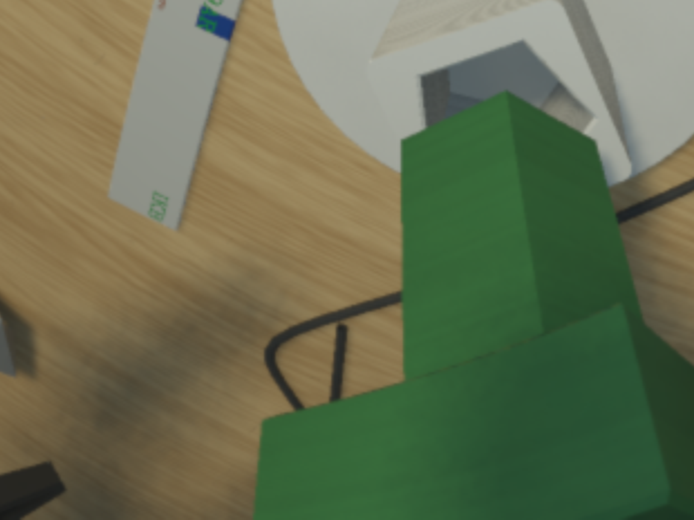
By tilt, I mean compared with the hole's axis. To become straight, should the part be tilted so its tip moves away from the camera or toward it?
It should be tilted so its tip moves away from the camera.
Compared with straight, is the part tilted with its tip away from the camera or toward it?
It's tilted with its tip toward the camera.
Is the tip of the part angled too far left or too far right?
Too far left
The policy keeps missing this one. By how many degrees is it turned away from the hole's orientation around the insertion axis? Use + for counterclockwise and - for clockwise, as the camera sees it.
9°
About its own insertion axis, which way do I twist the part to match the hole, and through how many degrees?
Clockwise, through 9 degrees.
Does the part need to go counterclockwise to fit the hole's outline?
No
